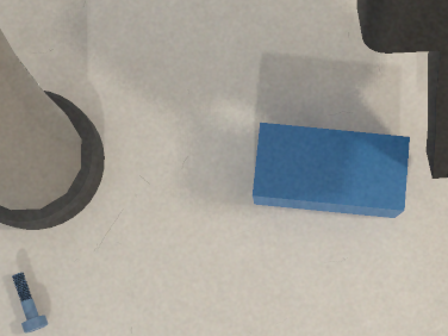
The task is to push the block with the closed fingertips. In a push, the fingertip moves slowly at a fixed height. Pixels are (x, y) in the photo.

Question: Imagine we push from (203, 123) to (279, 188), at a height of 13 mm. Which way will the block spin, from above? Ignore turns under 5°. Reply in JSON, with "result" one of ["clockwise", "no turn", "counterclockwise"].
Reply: {"result": "counterclockwise"}
